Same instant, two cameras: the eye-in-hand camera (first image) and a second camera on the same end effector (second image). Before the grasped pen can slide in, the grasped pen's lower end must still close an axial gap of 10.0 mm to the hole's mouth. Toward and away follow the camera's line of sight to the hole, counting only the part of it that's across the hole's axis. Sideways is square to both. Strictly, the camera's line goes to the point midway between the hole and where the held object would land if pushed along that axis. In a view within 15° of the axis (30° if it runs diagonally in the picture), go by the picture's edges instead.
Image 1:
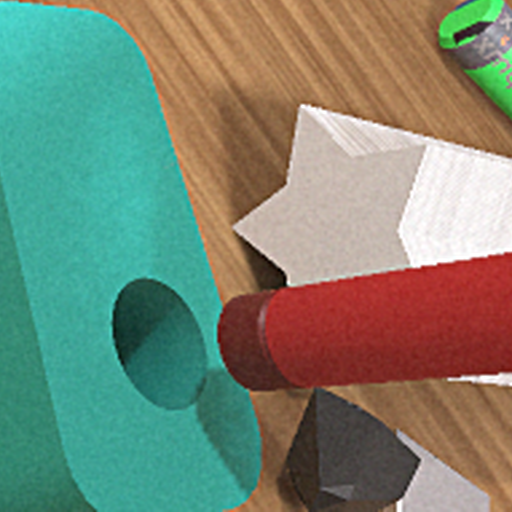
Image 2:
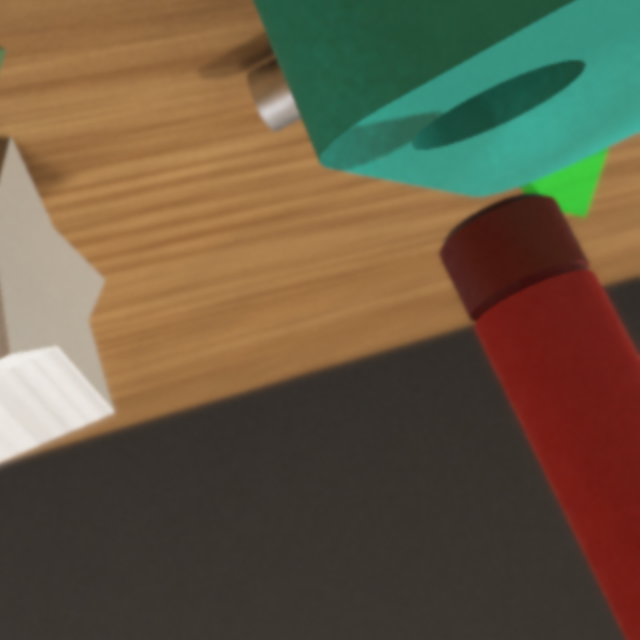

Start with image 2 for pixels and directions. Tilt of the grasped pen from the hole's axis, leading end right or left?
Left
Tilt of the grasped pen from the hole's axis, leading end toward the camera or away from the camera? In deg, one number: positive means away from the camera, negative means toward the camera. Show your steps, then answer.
If it were straight, the grasped pen would be seen about 81° from end-on
It's seen about 72° from end-on
Its rear end leans 81 - 72 = 9° toward the camera, so its leading end points away from the camera
Final answer: 9
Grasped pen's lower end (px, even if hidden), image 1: [245, 343]
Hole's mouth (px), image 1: [160, 342]
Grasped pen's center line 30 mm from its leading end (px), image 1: [458, 318]
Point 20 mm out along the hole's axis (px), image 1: [282, 299]
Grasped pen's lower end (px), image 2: [492, 220]
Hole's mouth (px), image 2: [496, 107]
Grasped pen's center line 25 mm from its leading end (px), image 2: [615, 463]
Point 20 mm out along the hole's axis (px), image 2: [580, 302]
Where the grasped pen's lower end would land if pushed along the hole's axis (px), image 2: [450, 123]
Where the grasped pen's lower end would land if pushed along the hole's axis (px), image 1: [186, 363]
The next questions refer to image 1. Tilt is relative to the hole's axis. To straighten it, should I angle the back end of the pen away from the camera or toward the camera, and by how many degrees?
Away from the camera, 6 degrees
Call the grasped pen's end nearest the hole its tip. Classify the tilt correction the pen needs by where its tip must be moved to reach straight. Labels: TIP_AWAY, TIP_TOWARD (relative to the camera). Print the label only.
TIP_TOWARD
